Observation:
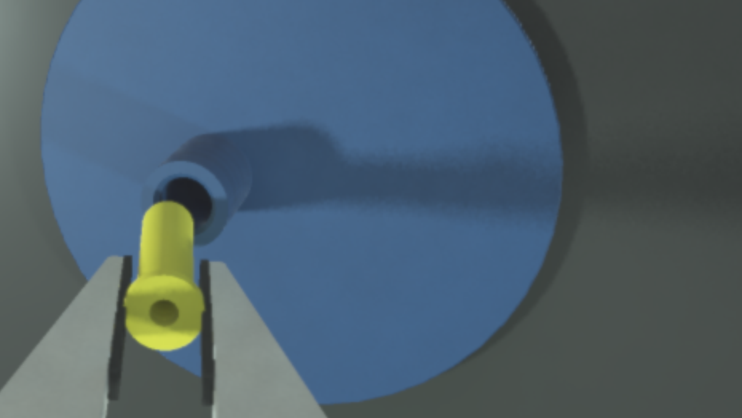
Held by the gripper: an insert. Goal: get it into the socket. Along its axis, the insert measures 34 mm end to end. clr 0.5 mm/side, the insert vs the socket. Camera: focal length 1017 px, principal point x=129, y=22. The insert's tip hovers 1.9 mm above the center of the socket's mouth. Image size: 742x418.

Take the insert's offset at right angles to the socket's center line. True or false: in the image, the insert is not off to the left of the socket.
False

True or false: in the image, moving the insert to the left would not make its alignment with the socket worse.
False

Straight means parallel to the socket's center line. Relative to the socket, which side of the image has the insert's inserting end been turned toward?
Left

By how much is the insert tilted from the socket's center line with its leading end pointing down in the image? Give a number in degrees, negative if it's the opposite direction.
-4

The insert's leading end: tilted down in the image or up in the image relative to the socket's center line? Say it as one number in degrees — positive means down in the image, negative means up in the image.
-4

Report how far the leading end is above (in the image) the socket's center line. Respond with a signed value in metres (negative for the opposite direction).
-0.004

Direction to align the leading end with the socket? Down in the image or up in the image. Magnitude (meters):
Up, 0.004 m

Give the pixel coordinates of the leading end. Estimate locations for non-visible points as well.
x=167, y=225

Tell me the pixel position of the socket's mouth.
x=184, y=205

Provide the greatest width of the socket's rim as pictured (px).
56 px

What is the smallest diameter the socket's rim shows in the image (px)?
50 px

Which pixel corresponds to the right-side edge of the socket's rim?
x=210, y=208

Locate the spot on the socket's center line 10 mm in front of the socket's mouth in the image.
x=168, y=222

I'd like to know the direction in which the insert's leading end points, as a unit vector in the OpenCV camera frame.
[0.05, -0.22, 0.97]

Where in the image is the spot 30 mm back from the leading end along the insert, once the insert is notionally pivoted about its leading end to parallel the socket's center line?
x=114, y=285

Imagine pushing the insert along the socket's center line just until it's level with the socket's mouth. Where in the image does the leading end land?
x=170, y=221
